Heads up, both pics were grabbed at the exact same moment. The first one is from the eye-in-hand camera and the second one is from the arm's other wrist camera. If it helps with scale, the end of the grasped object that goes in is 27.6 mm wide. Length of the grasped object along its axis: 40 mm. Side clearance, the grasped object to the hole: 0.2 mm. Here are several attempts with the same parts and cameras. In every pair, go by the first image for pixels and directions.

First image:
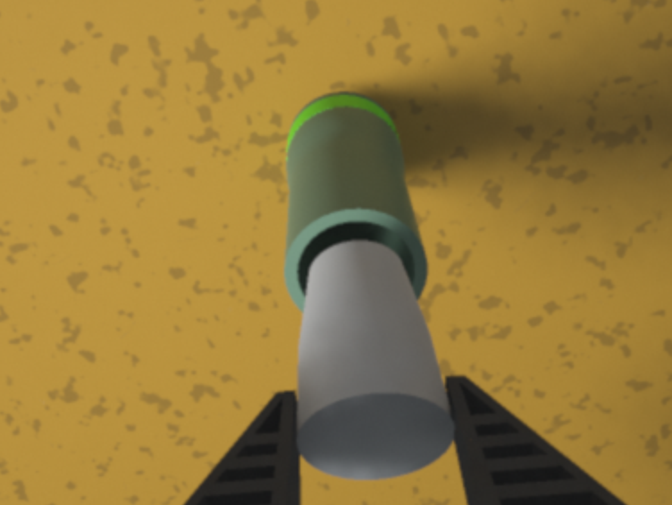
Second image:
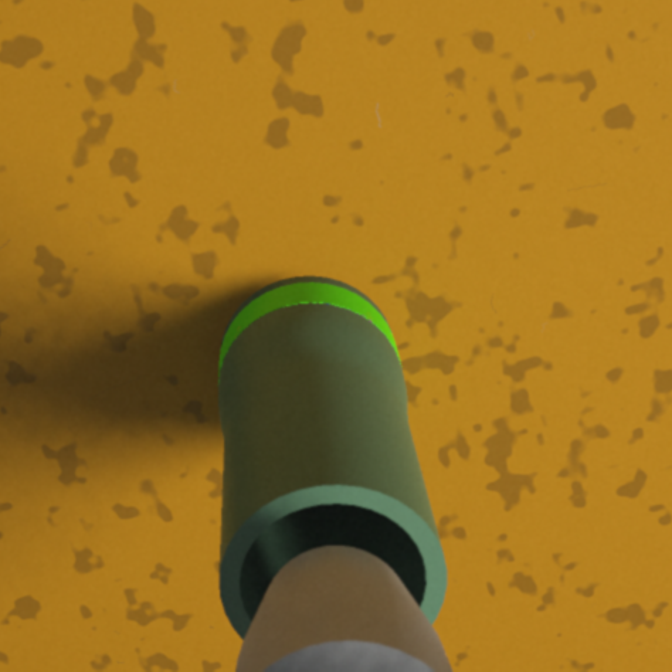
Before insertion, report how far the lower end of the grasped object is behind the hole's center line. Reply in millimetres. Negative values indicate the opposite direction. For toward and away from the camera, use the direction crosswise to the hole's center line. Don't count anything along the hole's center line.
-2.5
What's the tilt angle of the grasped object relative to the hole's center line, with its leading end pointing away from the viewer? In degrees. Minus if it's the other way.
-15
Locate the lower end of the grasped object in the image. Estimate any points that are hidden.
[356, 274]
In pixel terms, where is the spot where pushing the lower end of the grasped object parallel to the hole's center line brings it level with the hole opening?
[355, 263]

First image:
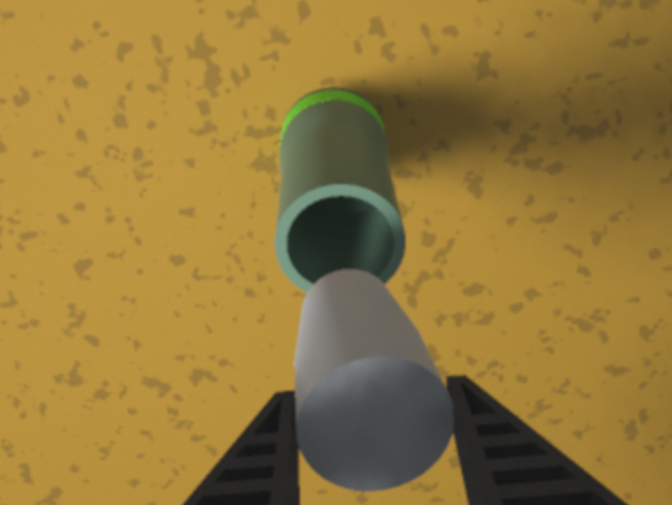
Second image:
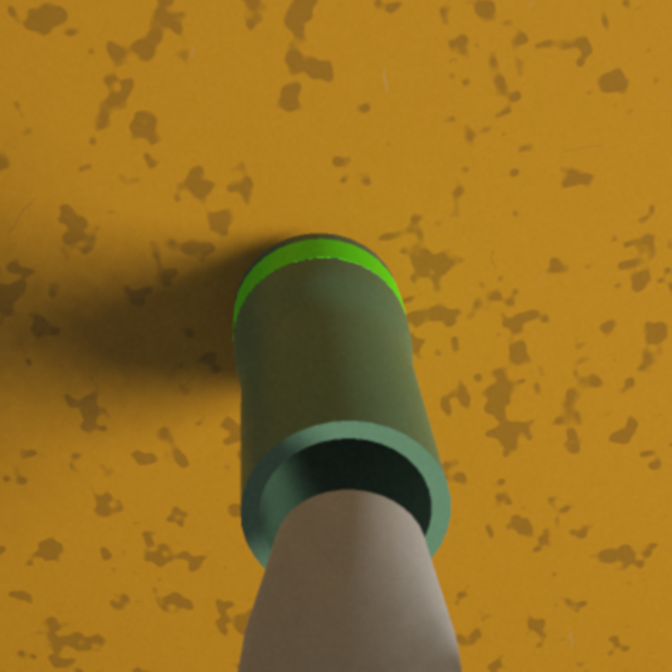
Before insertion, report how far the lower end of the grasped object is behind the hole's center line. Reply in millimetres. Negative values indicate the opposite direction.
+6.9
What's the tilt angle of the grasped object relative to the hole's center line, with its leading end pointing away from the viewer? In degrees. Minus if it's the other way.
+4
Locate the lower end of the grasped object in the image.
[347, 310]
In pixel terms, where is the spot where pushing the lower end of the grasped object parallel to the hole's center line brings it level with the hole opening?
[344, 267]
